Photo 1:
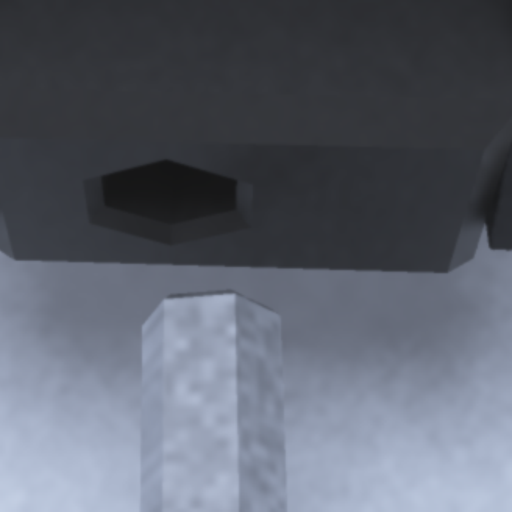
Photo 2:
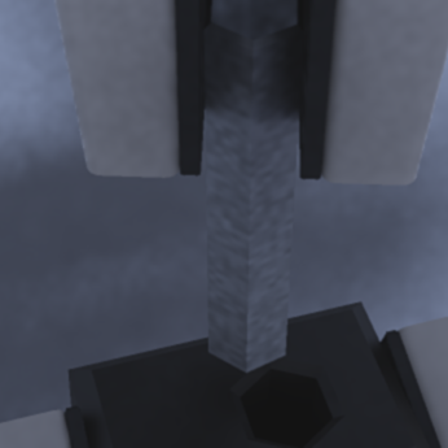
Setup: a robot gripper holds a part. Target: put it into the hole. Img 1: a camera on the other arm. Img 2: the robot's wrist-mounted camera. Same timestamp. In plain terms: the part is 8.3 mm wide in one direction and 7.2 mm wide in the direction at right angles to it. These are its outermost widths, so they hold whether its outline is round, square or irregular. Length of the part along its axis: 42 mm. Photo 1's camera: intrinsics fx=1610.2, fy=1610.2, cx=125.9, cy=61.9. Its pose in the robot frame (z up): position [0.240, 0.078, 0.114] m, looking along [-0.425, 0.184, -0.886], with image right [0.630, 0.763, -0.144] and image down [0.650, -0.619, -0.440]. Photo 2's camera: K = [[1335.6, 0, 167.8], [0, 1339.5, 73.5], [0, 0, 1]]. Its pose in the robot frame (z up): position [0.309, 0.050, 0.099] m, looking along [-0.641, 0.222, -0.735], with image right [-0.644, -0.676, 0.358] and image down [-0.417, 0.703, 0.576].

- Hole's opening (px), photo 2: (286, 402)
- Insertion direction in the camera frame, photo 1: [0.05, -0.85, 0.52]
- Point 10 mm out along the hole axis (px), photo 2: (294, 340)
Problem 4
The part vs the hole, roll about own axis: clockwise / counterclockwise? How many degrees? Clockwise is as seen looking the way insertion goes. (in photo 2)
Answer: 19° clockwise
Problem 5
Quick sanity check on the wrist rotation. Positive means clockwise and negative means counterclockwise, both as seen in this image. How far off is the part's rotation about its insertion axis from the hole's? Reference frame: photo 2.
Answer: 19°
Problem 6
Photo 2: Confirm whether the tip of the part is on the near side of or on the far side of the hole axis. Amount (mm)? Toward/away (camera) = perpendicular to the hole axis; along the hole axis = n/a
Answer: 4 mm to the far side
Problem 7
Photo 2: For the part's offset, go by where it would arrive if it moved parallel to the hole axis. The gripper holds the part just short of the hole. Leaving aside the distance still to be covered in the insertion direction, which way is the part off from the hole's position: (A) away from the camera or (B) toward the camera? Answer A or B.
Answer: A
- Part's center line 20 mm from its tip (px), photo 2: (250, 201)
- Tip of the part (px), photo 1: (210, 312)
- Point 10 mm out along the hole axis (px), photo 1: (161, 368)
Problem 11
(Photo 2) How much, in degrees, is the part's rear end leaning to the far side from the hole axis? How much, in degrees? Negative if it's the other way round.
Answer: -1
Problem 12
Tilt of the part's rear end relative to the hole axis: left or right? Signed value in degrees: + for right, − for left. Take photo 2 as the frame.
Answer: -2
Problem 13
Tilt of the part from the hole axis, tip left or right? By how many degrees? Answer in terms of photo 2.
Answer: 2° right
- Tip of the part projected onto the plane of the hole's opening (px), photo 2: (245, 365)
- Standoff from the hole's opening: 5 mm
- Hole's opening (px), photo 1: (168, 204)
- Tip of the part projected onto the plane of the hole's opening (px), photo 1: (212, 242)
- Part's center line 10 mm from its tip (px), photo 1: (212, 479)
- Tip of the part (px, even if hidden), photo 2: (247, 337)
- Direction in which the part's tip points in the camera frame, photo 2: [0.03, 0.71, 0.70]
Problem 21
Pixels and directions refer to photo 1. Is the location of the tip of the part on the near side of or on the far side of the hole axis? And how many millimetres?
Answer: 5 mm to the far side
